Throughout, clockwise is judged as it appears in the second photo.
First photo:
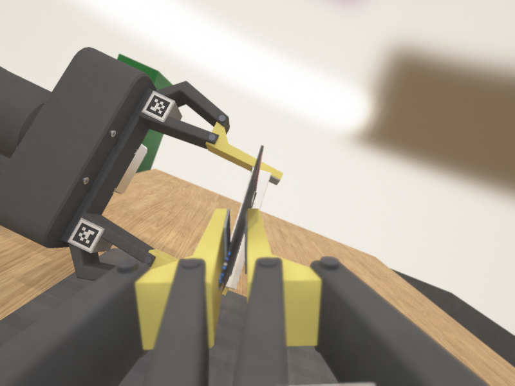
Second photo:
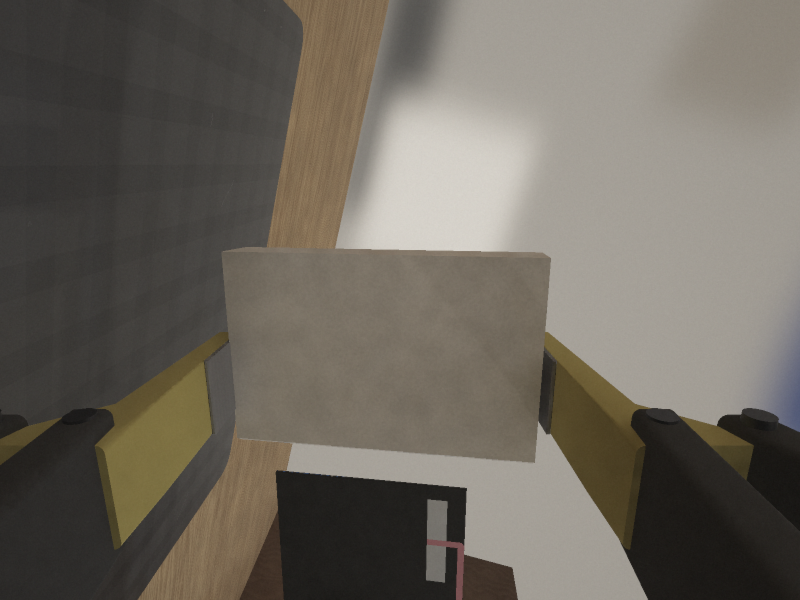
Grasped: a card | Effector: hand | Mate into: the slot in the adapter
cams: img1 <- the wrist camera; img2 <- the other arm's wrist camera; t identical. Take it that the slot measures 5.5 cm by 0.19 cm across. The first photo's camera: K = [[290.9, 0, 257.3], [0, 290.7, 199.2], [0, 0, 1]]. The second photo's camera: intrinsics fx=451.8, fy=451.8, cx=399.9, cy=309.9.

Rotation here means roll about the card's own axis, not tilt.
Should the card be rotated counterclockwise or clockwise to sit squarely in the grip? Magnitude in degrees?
17.5° clockwise
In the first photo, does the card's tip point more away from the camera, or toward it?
away
